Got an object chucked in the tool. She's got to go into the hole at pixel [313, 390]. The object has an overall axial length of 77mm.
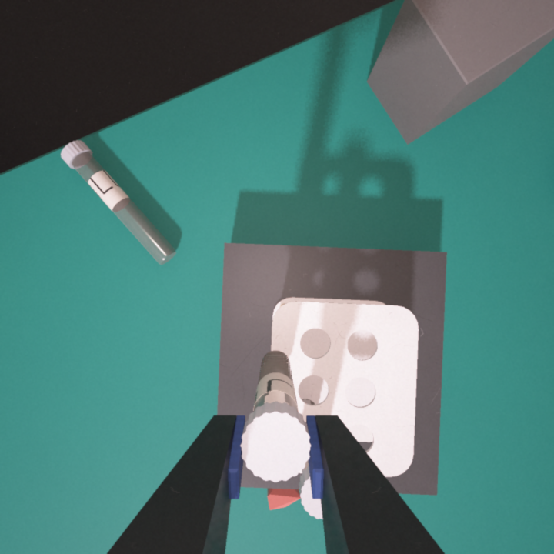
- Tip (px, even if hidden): [275, 364]
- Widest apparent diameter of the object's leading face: 26 px
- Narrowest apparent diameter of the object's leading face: 26 px
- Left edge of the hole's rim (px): [298, 390]
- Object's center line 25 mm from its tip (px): [275, 380]
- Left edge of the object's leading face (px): [262, 364]
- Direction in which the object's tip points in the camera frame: [0.00, 0.00, 1.00]
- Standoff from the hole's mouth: 3.7 mm
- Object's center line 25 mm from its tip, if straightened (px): [275, 380]
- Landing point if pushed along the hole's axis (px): [275, 362]
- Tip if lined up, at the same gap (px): [314, 393]
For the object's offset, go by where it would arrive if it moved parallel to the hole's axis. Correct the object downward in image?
Yes
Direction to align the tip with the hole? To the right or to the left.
Right
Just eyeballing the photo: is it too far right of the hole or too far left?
It's too far left.
